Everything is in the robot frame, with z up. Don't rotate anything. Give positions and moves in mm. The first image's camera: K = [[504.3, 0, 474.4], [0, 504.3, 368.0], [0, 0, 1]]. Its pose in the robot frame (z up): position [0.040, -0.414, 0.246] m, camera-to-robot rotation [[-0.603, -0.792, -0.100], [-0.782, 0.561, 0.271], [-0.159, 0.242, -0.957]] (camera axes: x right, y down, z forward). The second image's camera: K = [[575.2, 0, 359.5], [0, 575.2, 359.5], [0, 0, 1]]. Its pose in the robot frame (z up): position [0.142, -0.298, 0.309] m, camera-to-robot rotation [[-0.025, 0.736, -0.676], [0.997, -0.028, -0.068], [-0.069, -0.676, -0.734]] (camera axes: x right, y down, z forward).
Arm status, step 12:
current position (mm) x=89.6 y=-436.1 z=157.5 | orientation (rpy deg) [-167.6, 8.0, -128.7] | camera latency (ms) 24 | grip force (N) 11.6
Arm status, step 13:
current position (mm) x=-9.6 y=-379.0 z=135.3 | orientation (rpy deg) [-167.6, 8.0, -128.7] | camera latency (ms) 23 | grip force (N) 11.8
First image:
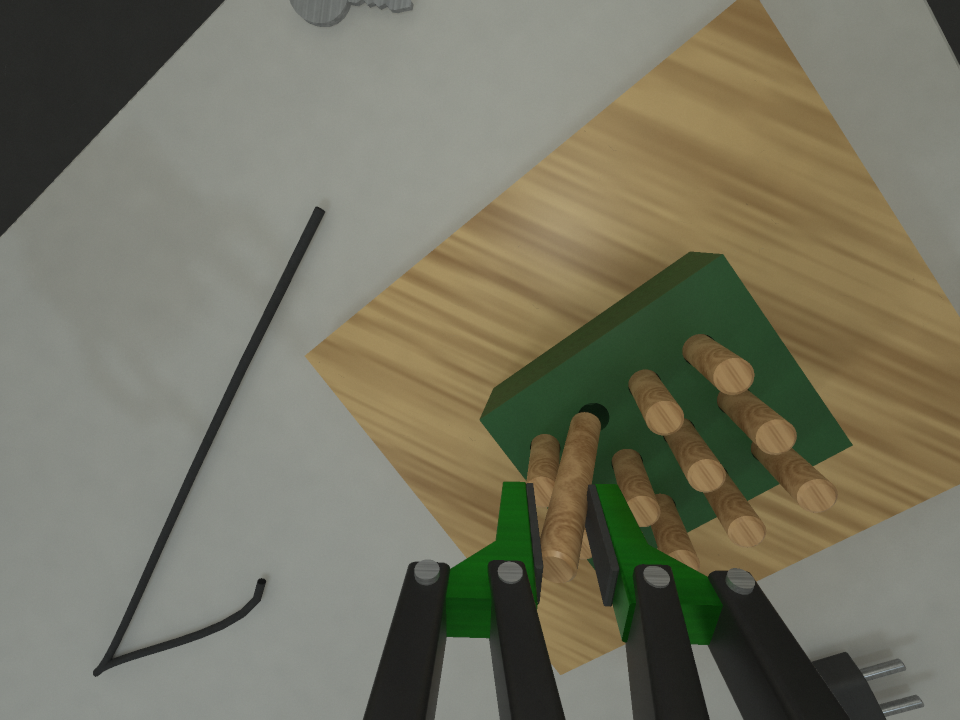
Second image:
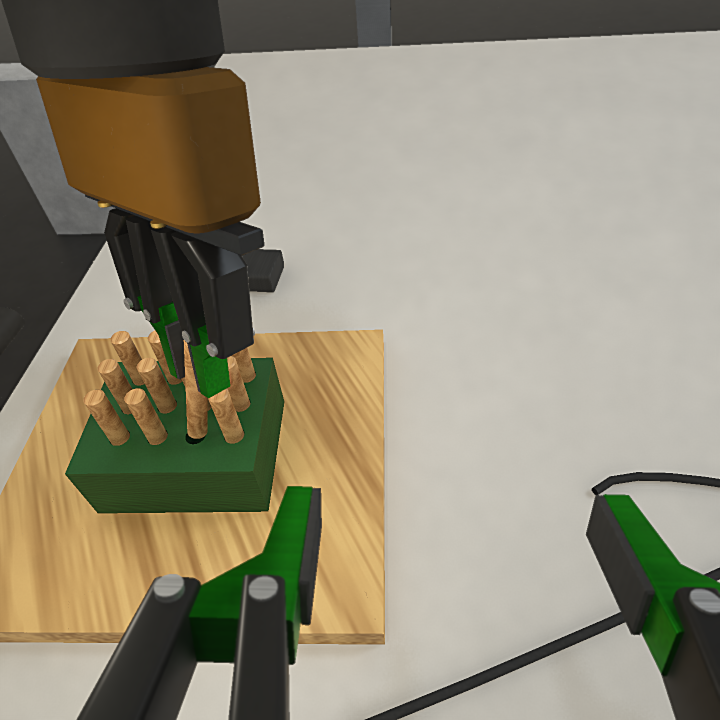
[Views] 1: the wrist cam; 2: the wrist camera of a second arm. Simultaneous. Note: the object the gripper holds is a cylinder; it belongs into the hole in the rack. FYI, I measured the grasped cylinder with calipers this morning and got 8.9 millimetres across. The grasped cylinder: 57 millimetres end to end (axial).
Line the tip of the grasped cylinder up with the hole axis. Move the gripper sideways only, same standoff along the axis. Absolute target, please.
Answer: x=-10.6 y=-381.3 z=135.3

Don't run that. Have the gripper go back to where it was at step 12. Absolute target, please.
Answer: x=89.6 y=-436.1 z=157.5

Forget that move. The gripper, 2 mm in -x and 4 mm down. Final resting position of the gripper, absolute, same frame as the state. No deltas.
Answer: x=-11.6 y=-379.0 z=131.3
